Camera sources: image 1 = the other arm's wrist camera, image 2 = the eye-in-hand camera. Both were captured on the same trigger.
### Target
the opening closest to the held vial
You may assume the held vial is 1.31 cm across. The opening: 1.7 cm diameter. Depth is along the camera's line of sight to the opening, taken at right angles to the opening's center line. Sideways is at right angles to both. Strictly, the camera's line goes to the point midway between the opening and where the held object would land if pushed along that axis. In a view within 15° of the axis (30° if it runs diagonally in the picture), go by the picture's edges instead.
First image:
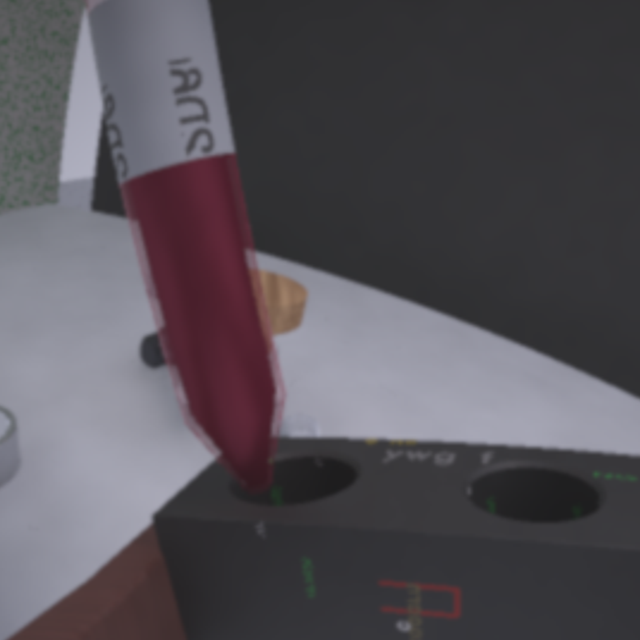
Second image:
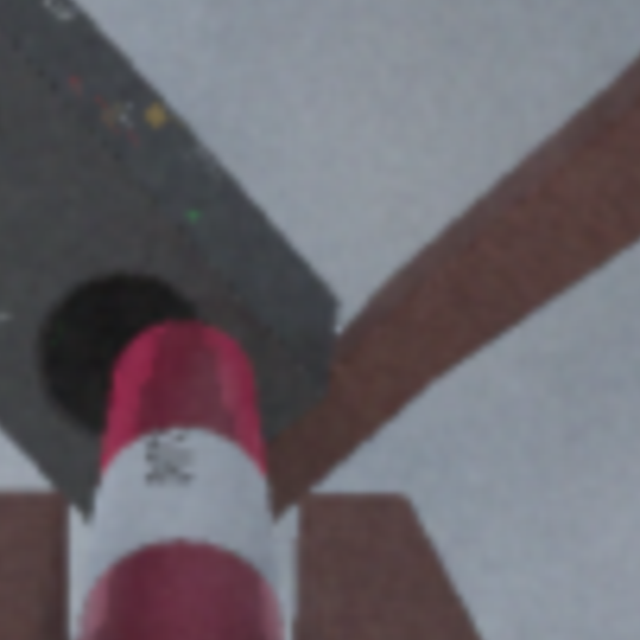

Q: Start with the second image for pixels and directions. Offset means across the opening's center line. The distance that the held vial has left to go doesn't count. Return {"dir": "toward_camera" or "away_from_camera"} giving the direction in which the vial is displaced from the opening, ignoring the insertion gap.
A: {"dir": "toward_camera"}
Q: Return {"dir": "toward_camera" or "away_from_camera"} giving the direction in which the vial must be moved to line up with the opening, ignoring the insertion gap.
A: {"dir": "away_from_camera"}
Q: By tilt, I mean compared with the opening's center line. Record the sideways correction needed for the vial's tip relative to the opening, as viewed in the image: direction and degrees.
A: Right, 6.4°
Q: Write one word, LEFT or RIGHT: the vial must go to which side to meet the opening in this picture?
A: LEFT
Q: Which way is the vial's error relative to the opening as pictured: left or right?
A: Right
